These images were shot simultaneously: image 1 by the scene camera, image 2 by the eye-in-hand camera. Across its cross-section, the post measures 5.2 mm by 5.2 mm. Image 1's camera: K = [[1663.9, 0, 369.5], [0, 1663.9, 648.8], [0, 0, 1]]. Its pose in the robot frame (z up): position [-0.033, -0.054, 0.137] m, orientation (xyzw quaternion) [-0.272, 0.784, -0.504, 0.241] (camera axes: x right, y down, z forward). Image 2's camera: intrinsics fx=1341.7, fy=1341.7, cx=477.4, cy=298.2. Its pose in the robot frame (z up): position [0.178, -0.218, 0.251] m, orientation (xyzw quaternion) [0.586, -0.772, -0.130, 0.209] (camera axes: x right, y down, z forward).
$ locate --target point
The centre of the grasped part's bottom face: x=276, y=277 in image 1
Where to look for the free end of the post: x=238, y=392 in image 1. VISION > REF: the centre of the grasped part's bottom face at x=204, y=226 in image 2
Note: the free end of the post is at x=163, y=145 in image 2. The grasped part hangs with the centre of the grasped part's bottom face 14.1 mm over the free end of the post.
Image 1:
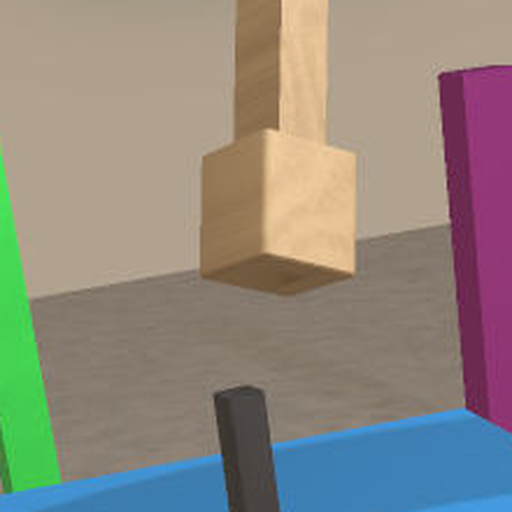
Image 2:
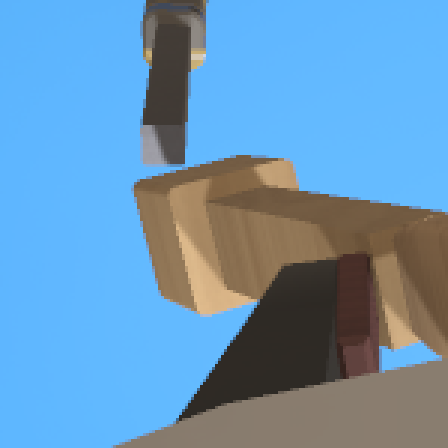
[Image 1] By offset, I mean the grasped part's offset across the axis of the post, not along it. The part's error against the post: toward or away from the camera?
Toward
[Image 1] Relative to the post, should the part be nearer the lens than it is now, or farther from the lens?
Farther
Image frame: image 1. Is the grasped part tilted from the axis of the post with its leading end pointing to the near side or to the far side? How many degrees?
near side, 24°
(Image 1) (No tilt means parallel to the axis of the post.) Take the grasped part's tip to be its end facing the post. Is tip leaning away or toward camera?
toward
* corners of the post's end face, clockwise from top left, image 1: x=211, y=393, x=247, y=384, x=265, y=390, x=228, y=399
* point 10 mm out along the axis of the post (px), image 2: x=160, y=175
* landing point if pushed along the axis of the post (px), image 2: x=205, y=182
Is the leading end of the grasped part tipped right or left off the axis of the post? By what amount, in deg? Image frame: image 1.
left, 8°
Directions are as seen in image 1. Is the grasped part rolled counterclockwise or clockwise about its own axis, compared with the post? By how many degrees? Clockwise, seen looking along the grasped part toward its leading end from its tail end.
counterclockwise, 10°
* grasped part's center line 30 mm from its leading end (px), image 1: x=280, y=37
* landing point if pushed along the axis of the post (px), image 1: x=290, y=389
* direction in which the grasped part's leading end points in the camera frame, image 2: [-0.48, -0.12, 0.87]
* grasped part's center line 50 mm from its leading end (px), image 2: x=379, y=270
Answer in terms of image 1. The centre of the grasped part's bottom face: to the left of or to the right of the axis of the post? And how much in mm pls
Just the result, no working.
right, 6.6 mm
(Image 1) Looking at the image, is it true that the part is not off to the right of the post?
No
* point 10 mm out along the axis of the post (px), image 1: x=227, y=313
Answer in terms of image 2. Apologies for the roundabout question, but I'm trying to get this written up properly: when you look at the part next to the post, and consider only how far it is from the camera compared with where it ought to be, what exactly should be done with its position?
Move it closer to the camera
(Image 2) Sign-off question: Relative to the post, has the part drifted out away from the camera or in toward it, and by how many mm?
Out away from the camera, 4.4 mm
